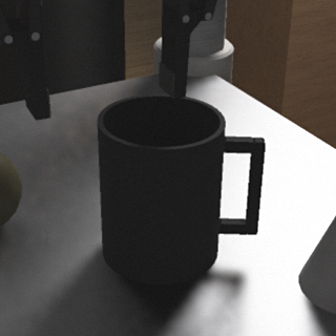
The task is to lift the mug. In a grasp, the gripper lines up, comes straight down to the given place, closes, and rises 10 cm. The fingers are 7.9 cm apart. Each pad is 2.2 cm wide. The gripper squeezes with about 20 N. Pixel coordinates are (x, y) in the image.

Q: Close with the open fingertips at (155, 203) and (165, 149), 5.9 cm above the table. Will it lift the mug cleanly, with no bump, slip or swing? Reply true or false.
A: false
